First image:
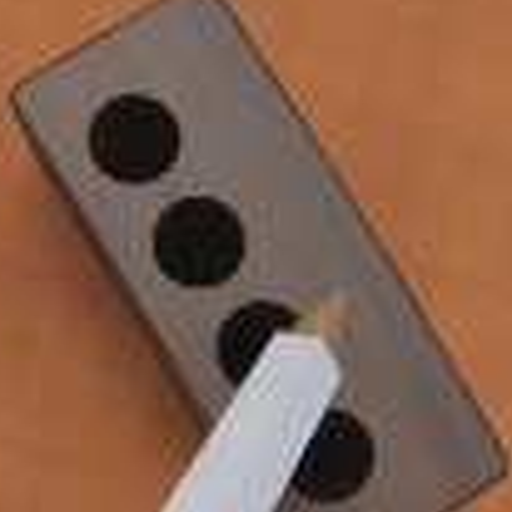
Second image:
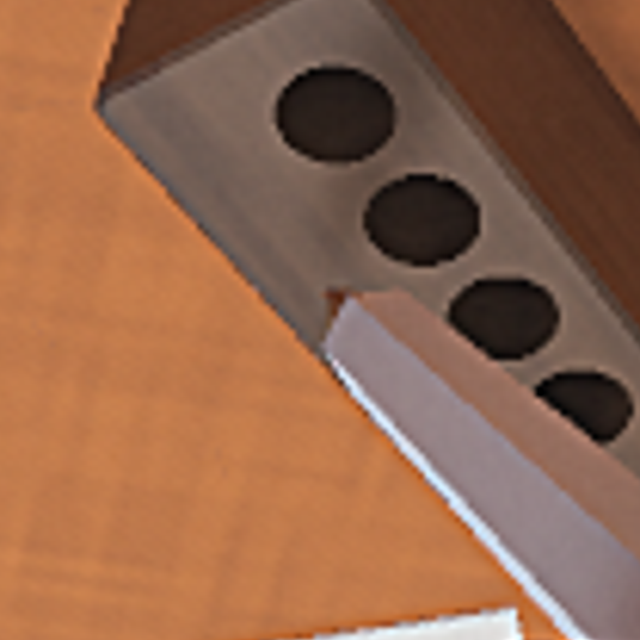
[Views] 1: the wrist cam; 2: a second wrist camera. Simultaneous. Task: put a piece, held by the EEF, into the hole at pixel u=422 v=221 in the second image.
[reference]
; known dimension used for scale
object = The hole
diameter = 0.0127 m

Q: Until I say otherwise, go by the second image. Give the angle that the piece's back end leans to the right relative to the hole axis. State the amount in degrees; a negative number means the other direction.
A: 13

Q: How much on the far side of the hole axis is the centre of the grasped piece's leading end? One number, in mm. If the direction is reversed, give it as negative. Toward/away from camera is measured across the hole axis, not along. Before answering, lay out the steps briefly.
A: Leading end at (329, 294), hole at (422, 221)
Gap along the axis ≈ 3.6 mm
Pushed straight in, it lands at (332, 271)
Its miss has a component of 57.4 px further from the camera
Scale that way ≈ 7.21 px/mm
Offset = 57.4 / 7.21 = 8.0 mm
Final answer: 8.0

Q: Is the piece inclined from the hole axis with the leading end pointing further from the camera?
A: yes
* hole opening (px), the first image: (263, 348)
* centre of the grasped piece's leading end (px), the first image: (340, 295)
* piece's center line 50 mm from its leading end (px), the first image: (237, 475)
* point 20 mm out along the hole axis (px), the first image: (271, 334)
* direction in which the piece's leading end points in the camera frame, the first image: [0.43, -0.48, 0.76]
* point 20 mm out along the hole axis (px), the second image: (412, 352)
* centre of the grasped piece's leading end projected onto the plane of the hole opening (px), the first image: (338, 298)
